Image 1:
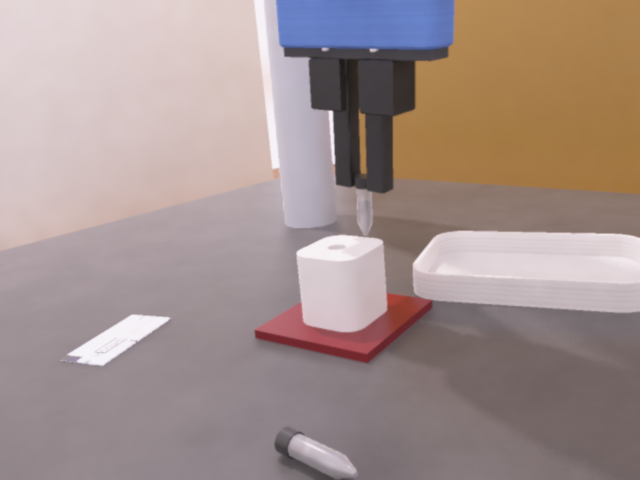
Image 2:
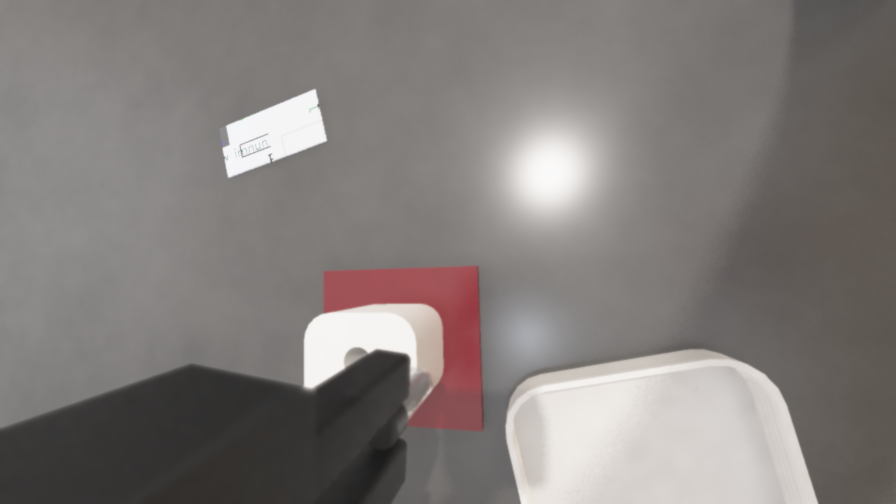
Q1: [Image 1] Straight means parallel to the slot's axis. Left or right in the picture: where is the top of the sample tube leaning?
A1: Right
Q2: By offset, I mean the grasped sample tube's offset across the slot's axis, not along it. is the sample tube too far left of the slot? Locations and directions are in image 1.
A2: no
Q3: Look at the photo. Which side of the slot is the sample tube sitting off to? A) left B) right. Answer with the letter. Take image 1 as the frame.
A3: B
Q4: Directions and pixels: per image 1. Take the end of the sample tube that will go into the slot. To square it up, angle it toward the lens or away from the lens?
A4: Toward the lens
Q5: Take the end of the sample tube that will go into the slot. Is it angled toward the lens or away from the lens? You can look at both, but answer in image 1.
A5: Away from the lens
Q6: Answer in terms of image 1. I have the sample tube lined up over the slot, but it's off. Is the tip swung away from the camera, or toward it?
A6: Away from the camera.
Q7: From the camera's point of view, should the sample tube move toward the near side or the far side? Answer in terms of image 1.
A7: Toward the near side.
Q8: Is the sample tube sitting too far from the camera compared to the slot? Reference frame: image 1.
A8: Yes
